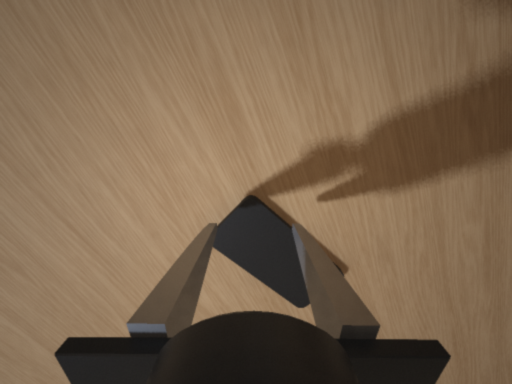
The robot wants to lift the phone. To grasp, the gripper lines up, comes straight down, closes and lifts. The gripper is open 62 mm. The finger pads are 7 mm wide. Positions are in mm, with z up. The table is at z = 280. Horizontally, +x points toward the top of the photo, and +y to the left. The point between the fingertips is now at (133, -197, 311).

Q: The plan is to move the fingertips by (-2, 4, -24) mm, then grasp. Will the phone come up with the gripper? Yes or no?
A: No
